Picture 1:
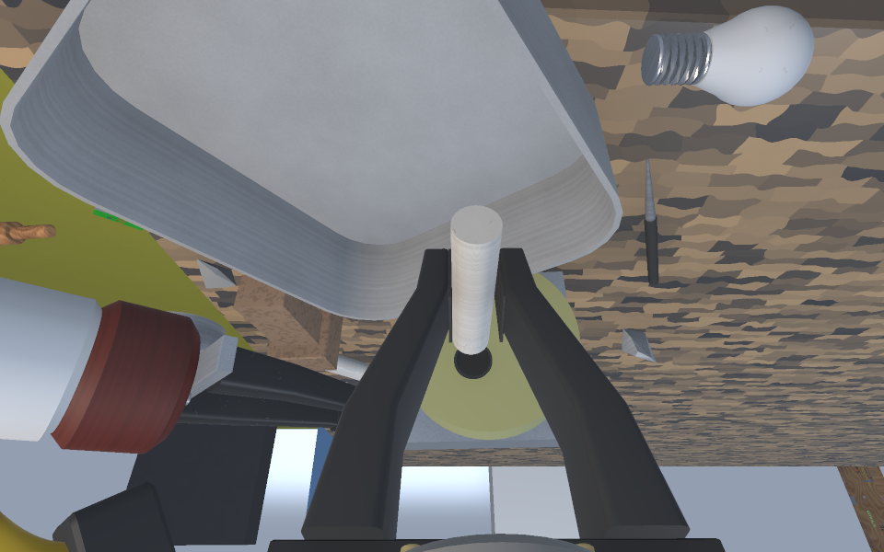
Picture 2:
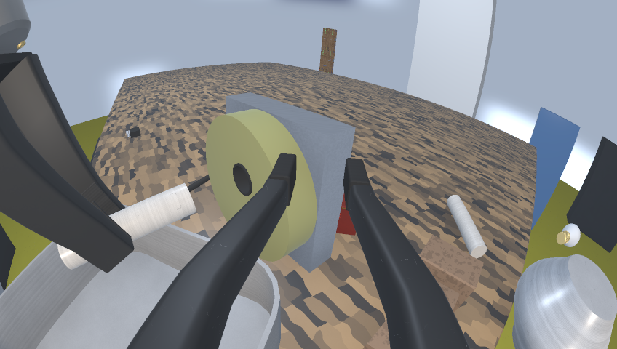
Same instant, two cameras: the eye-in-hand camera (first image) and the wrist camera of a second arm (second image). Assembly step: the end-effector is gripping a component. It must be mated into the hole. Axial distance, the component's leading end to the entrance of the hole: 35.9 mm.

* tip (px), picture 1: x=470, y=338
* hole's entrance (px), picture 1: x=473, y=359
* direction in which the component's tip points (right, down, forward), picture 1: [0.02, 0.58, 0.81]
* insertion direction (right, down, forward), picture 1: [0.08, 0.51, 0.86]
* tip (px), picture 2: x=189, y=197
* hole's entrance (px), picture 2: x=241, y=180
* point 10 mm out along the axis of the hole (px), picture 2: x=227, y=185
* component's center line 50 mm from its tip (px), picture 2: x=114, y=231
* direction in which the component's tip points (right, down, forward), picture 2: [0.75, -0.35, 0.56]
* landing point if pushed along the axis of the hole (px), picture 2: x=241, y=178
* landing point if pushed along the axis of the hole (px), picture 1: x=473, y=362

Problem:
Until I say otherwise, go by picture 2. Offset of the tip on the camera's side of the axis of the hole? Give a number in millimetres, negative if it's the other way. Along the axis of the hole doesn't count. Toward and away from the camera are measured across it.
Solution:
0.8

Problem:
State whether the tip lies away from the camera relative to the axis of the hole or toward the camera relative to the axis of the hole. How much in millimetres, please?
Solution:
toward, 0.8 mm

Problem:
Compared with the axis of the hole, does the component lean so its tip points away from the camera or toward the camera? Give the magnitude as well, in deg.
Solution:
toward, 6 deg

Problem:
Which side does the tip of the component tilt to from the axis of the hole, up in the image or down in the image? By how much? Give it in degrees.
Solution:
up, 2 deg

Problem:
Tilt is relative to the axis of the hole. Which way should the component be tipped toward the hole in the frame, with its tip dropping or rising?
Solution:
dropping

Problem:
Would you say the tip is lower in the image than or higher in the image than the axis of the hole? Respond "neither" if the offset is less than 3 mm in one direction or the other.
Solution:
neither

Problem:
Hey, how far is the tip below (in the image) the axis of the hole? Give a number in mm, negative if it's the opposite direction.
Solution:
-1.1
